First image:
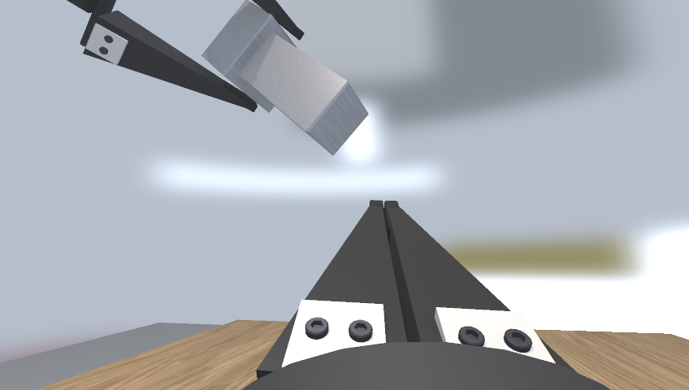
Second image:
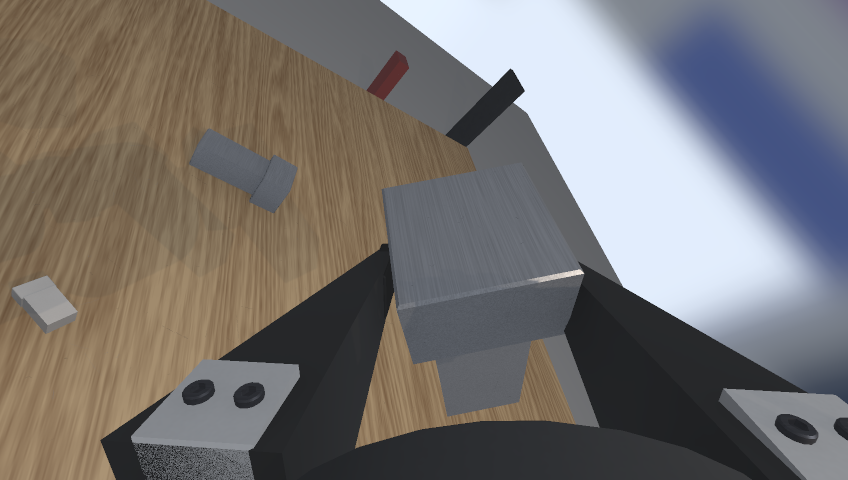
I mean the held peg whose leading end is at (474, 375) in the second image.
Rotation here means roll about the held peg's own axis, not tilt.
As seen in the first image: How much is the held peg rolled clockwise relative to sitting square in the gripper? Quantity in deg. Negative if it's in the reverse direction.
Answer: 13

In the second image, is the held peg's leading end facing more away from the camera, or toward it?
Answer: away
